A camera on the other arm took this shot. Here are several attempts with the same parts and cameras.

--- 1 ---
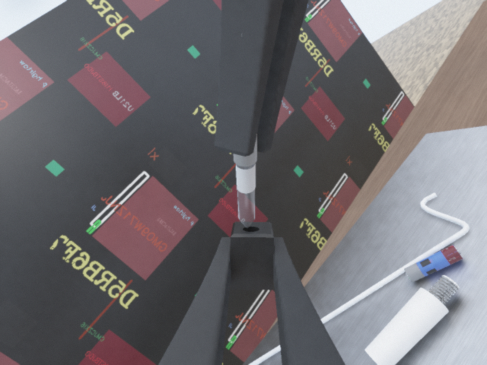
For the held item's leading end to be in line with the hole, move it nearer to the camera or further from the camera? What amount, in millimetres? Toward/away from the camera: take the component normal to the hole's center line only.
further, 1 mm
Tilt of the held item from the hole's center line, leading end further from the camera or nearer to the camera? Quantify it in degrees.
further, 32°
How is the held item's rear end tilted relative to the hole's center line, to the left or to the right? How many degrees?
left, 1°
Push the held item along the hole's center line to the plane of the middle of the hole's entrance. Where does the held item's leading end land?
(247, 229)
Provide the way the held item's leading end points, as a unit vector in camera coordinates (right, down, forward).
[0.01, 0.73, 0.68]

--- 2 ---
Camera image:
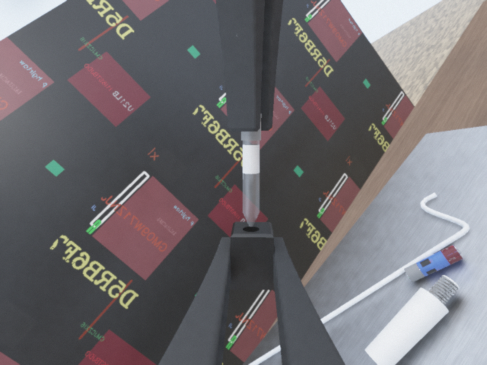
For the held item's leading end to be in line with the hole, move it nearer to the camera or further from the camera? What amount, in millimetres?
0 mm
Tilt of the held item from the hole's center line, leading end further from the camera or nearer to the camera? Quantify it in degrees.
0°
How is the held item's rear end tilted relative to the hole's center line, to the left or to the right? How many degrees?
0°
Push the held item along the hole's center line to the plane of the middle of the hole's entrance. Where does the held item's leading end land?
(251, 229)
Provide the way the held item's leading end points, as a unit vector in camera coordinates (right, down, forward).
[0.00, 0.98, 0.18]

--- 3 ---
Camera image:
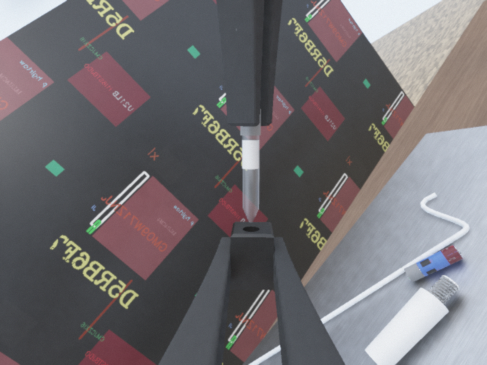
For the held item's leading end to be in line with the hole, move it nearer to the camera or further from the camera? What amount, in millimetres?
0 mm
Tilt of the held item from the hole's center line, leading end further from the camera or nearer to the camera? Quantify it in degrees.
0°
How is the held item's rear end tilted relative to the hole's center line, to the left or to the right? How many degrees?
0°
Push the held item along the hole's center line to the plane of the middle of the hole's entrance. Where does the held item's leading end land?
(250, 229)
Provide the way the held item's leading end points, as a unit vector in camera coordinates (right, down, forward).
[0.00, 0.98, 0.18]

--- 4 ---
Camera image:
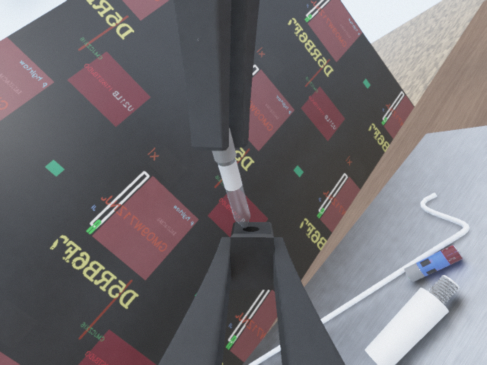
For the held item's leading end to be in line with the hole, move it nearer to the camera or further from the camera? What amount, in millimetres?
nearer, 2 mm
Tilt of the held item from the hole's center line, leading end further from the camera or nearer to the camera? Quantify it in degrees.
further, 26°
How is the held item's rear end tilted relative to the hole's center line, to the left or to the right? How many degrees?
left, 11°
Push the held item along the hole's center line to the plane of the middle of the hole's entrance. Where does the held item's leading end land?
(245, 228)
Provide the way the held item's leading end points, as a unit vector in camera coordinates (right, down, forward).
[0.19, 0.79, 0.59]

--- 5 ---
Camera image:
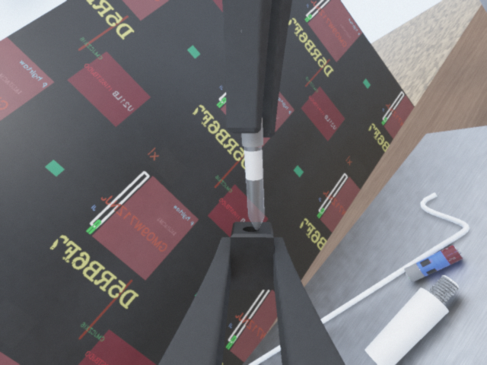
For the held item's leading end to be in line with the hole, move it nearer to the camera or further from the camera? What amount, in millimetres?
further, 2 mm
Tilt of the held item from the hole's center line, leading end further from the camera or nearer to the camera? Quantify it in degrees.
further, 9°
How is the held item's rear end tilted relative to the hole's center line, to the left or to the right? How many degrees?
left, 3°
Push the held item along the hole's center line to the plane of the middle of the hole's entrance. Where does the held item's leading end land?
(257, 230)
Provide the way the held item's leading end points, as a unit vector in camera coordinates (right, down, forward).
[0.06, 0.94, 0.34]
